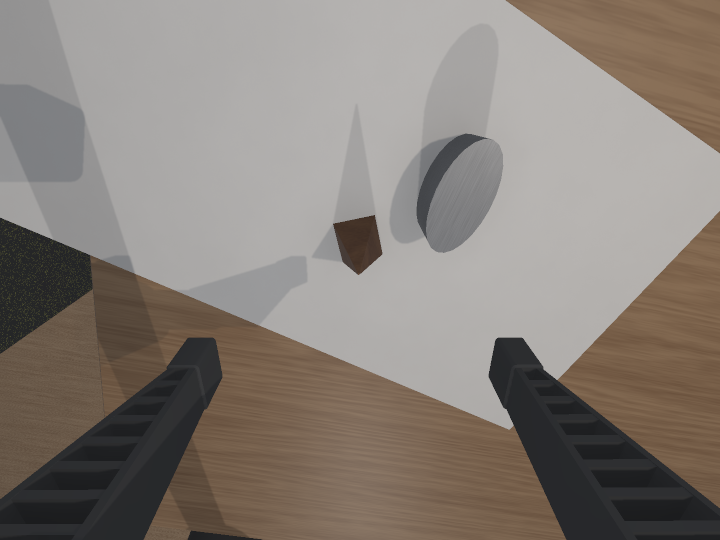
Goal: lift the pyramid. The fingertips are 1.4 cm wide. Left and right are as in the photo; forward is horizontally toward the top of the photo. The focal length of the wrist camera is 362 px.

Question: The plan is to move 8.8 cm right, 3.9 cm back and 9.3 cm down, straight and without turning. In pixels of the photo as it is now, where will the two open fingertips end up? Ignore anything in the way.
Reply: (427, 311) and (573, 311)

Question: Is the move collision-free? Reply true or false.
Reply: true

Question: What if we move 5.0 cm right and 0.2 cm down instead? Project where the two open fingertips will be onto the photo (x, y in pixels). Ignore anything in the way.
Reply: (371, 354) and (637, 354)

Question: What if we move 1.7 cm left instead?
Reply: (168, 358) and (440, 358)
